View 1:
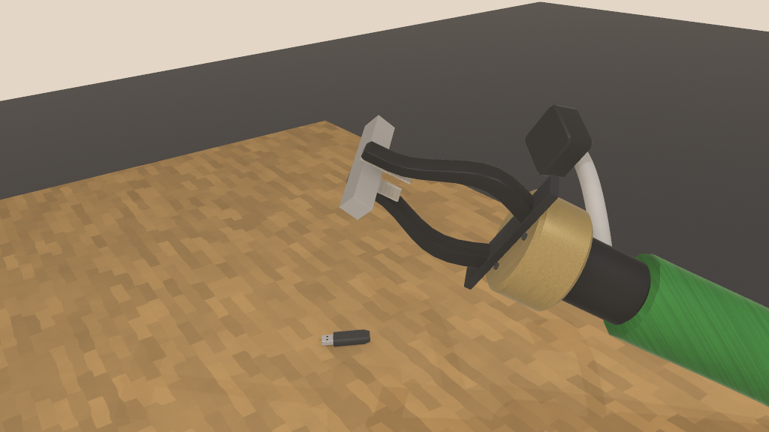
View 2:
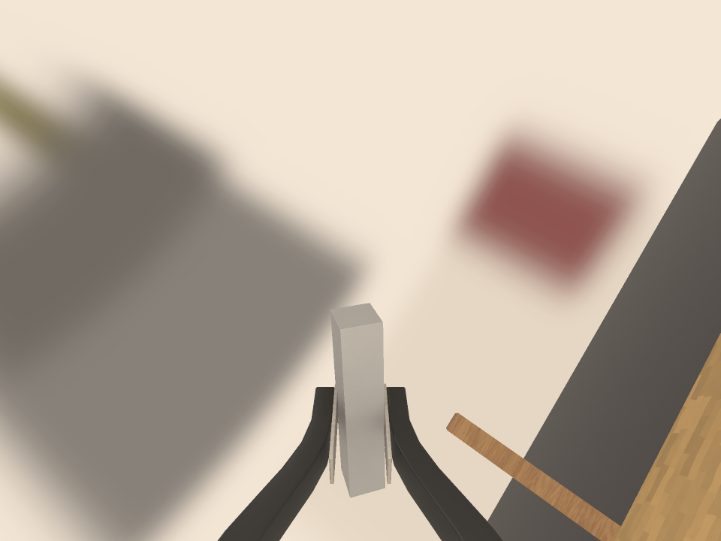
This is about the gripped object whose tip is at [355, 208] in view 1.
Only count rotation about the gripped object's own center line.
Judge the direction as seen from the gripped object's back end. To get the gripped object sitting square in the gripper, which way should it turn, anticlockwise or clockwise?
Clockwise
